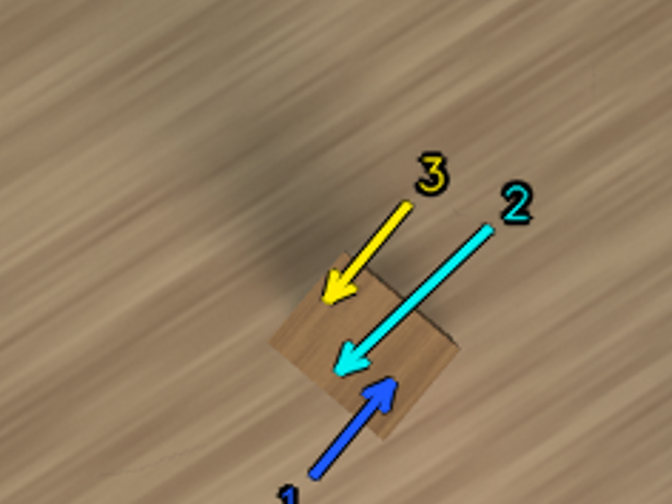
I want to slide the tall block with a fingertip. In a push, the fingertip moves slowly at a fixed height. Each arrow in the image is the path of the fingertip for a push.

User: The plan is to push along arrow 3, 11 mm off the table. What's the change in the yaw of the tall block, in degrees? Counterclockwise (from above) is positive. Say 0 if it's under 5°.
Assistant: 40
